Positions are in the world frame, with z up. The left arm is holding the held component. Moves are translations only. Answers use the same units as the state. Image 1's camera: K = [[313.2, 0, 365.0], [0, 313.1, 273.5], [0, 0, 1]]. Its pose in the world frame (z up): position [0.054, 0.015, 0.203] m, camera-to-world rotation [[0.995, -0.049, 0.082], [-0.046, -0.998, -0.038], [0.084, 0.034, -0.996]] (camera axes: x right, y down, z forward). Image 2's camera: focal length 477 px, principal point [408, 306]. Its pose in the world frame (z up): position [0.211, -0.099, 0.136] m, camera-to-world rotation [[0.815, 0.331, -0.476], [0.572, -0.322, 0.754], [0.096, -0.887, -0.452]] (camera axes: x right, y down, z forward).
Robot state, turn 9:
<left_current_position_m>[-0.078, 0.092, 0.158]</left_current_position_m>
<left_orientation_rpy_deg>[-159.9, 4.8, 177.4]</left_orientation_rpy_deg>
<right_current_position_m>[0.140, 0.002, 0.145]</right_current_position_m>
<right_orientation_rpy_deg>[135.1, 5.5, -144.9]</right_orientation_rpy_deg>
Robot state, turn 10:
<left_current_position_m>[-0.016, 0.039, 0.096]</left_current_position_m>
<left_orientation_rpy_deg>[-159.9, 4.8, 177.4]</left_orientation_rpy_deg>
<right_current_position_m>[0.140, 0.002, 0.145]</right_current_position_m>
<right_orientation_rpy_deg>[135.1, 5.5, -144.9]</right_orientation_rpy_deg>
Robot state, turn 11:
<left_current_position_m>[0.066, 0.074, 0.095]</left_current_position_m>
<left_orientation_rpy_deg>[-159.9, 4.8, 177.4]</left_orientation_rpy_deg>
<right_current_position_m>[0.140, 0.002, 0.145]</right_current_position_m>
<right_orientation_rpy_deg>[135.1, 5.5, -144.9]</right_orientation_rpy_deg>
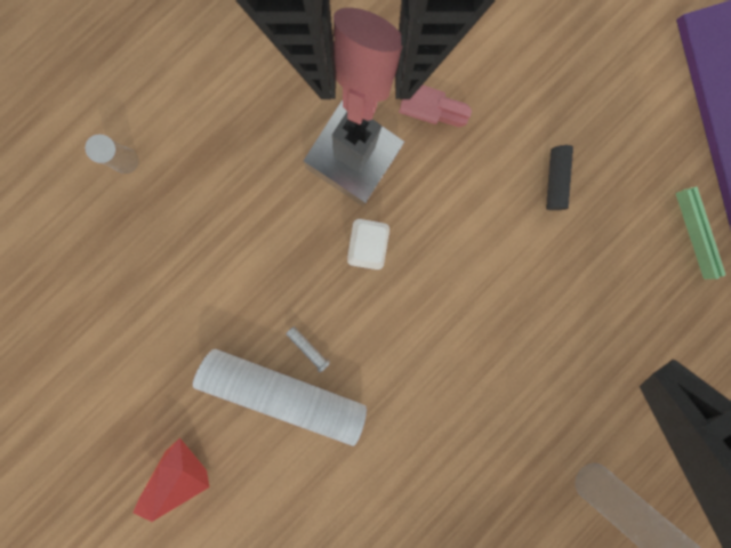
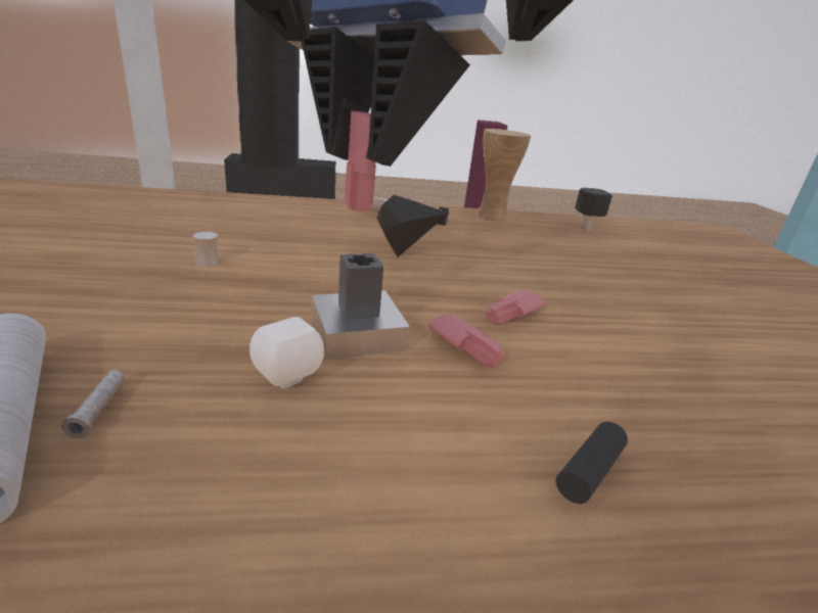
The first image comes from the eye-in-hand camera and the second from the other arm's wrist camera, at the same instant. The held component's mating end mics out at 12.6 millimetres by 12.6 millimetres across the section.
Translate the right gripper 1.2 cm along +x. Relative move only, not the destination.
[0.012, 0.000, 0.000]
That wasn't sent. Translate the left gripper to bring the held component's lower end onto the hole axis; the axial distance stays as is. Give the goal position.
[0.067, 0.078, 0.095]
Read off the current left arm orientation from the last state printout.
[-159.9, 4.8, 177.4]
